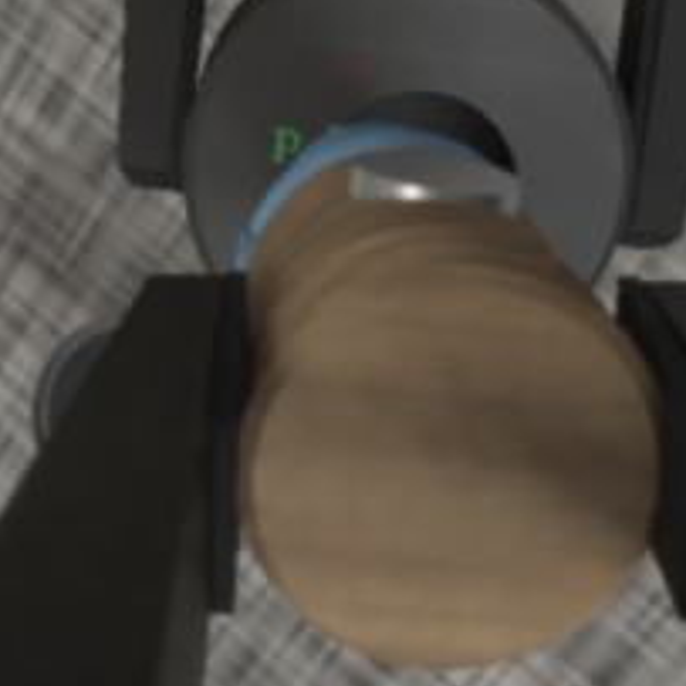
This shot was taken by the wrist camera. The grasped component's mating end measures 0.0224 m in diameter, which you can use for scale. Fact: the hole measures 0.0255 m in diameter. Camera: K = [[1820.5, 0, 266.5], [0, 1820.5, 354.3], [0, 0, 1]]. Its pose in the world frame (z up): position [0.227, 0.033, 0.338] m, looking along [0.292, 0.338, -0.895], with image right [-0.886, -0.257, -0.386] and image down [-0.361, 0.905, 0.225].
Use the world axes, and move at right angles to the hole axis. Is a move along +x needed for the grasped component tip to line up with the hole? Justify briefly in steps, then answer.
Move right ≈ 6.5 mm, along [-0.89, -0.26, -0.37]
Move down in the image ≈ 0.4 mm, along [-0.24, 0.97, -0.09]
x: 6.5 × -0.89 + 0.4 × -0.24 = -5.9 mm
Answer: No

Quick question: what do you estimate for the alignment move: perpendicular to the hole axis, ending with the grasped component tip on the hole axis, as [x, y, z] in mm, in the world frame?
[-6.0, -1.3, -2.5]

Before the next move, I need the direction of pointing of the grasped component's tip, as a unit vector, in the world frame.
[0.42, 0.04, -0.91]

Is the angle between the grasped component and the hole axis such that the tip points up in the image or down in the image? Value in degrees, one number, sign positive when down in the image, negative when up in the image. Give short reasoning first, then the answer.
Tip at (369, 211)
50 mm back along its center line: (411, 342)
If it were straight, that would be at (388, 349)
The difference has a component of 7.0 px up in the image
At about 9.99 px/mm, that's 7.0 / 9.99 = 0.7 mm
Its rear end leans asin(0.7 / 50) = 1° that way, so its tip points down in the image
Answer: 1

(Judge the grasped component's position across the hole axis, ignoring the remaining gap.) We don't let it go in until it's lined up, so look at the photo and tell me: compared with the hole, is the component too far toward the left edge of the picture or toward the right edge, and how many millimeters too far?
Toward the left edge, 6.5 mm

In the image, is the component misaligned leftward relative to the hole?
Yes

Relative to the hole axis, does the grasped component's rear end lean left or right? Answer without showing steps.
Right

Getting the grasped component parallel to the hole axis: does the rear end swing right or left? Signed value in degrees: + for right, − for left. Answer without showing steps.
-2

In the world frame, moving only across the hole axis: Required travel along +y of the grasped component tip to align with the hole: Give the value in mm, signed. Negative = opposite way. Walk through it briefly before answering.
Move right ≈ 6.5 mm, along [-0.89, -0.26, -0.37]
Move down in the image ≈ 0.4 mm, along [-0.24, 0.97, -0.09]
y: 6.5 × -0.26 + 0.4 × 0.97 = -1.3 mm
Answer: -1.3

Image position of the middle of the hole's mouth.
(417, 190)

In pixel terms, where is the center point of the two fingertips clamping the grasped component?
(428, 353)

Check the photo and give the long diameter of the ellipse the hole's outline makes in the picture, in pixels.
202

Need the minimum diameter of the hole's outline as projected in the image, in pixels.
193

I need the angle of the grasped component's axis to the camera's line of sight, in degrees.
15

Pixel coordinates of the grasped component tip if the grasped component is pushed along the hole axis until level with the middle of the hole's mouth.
(365, 186)

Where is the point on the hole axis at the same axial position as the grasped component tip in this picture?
(423, 215)

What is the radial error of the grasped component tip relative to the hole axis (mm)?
6.6
